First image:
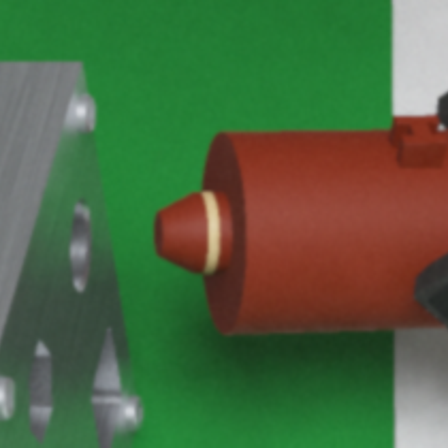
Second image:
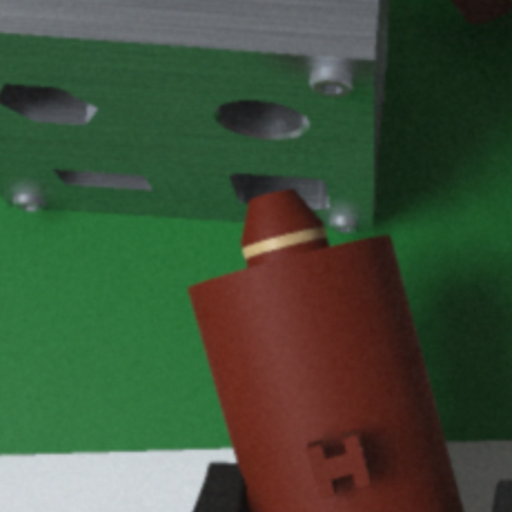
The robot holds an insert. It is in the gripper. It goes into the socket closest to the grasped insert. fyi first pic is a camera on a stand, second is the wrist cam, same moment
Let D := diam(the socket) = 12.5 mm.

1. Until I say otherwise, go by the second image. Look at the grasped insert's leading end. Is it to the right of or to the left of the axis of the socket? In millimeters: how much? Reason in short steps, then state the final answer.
Tip at (271, 195), socket at (261, 120)
Gap along the axis ≈ 11.2 mm
Pushed straight in, it lands at (278, 121)
Its miss has a component of 16.5 px to the right
Scale that way ≈ 7.01 px/mm
Offset = 16.5 / 7.01 = 2.4 mm
Final answer: right, 2.4 mm
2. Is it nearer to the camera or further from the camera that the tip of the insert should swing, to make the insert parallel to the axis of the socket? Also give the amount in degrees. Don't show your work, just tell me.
further, 12°
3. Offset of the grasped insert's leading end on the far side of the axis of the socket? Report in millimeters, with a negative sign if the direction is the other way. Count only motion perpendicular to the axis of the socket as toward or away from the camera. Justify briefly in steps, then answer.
The second image: tip at (271, 195), socket at (261, 120)
The first image: tip at (158, 233), socket at (81, 244)
Let g be the gap along the axis, d the offset away from the second image's camera, and s the offset to the right in the second image
s ≈ 2.4 mm
In the second image it looks 10.2 mm out along the axis: 0.92 g + 0.38 d = 10.2
In the first image it looks -1.7 mm across the axis (down is positive): 0.83 d - 0.55 s = -1.7
Solving: g = 11.3 mm, d = -0.5 mm
Final answer: -0.5
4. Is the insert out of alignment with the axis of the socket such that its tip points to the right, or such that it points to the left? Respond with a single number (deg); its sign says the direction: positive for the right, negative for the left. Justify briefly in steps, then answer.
Tip at (271, 195)
30 mm back along its center line: (327, 397)
If it were straight, that would be at (253, 404)
The difference has a component of 74.8 px to the right
At about 7.12 px/mm, that's 74.8 / 7.12 = 10.5 mm
Its tail end leans asin(10.5 / 30) = 20° that way, so its tip points to the left
Final answer: -20
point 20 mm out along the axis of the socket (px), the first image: (214, 246)
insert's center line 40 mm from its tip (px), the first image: (417, 228)
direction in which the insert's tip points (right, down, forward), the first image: [-0.97, -0.01, -0.25]
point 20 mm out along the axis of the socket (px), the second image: (249, 254)
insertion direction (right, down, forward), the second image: [0.06, -0.98, 0.17]
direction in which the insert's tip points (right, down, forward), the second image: [-0.26, -0.96, -0.08]
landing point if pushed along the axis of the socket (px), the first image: (83, 232)
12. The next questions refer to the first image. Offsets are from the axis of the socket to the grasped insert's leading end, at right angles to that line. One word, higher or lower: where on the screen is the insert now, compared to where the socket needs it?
higher
